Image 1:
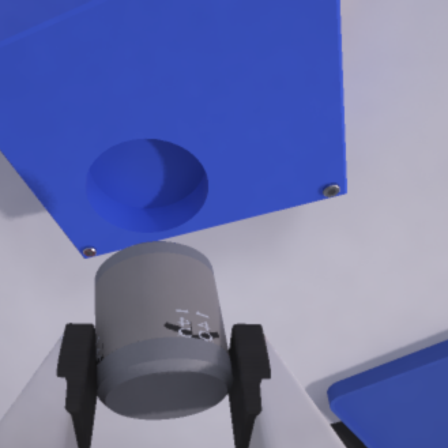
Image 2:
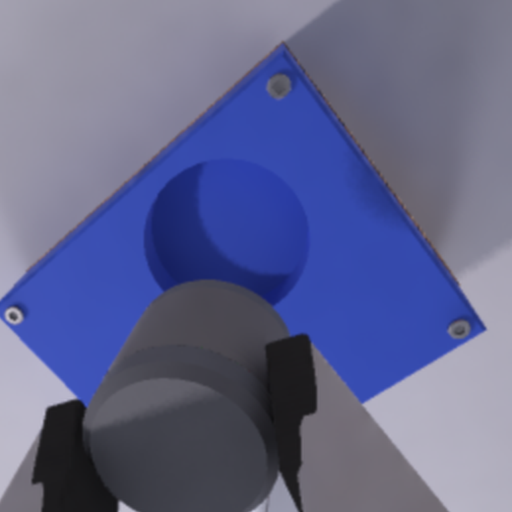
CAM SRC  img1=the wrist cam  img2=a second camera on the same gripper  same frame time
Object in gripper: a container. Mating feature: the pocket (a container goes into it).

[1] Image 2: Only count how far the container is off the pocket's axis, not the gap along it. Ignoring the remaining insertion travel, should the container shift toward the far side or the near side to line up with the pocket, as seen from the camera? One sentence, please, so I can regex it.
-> It should shift toward the near side.
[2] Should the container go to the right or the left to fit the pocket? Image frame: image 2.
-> It should go to the left.
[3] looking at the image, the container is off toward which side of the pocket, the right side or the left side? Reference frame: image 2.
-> the right side
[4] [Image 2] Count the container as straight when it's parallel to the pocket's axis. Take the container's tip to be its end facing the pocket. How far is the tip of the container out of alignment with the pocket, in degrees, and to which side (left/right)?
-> 4.4 degrees, right
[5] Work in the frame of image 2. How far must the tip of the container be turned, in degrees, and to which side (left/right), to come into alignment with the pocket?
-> 4.4 degrees, left
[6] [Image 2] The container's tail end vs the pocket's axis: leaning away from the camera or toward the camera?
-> away
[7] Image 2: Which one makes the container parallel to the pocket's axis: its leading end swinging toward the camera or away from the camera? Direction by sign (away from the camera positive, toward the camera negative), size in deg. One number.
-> 2.9
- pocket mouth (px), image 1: x=146, y=190
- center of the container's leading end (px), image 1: x=153, y=276
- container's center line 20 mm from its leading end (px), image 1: x=159, y=335
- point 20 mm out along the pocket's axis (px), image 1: x=146, y=233
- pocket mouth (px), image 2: x=225, y=243
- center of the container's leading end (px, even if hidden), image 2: x=213, y=351
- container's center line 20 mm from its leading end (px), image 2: x=196, y=400
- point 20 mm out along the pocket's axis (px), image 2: x=219, y=268
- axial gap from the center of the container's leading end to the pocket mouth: 45.1 mm
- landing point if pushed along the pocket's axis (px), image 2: x=227, y=279
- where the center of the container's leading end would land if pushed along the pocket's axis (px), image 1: x=154, y=169
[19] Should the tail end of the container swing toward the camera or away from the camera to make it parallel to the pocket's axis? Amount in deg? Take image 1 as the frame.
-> 0.5° away
